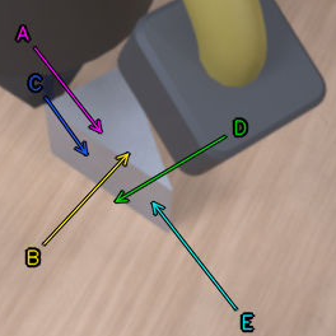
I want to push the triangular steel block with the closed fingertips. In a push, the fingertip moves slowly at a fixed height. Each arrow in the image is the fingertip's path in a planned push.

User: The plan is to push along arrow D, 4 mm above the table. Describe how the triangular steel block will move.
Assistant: It slides, and turns clockwise by about 60° (seen from above).
